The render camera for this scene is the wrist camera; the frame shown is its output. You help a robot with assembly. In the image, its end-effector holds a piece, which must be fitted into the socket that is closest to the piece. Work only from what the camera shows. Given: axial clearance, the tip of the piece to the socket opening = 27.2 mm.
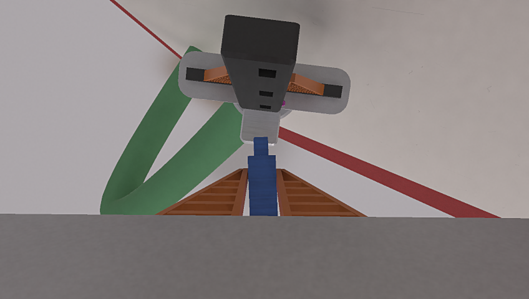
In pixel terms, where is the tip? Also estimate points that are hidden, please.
(260, 137)

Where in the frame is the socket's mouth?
(267, 73)

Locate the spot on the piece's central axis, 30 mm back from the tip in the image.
(262, 206)

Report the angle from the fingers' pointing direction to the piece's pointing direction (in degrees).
78.2°

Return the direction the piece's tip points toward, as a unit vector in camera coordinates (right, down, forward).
[-0.04, -1.00, 0.01]

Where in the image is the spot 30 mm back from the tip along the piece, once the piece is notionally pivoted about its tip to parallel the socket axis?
(252, 206)

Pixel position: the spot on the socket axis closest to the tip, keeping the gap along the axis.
(259, 136)

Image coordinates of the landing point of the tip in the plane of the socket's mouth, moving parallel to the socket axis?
(267, 76)

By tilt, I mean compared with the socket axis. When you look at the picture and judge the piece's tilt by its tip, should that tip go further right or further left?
The tip should go further right.

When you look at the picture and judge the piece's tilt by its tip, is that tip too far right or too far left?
The tip is too far left.

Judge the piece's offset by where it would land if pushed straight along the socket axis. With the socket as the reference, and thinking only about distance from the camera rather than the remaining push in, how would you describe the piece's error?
Further from the camera than the target

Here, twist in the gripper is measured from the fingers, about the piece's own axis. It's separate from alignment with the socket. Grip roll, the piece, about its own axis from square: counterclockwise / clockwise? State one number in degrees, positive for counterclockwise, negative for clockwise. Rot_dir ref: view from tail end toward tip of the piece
-2.4

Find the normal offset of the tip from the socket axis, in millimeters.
4.6 mm
